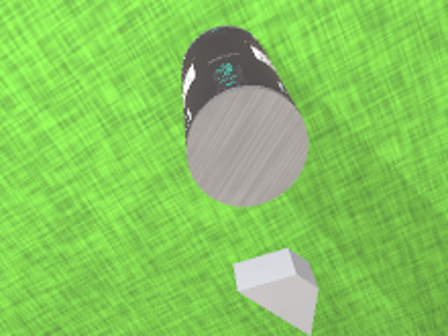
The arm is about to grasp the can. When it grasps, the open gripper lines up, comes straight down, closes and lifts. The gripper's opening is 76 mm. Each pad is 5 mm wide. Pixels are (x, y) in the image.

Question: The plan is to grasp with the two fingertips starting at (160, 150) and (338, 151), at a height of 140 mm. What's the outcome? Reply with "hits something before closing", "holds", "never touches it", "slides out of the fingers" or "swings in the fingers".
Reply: never touches it
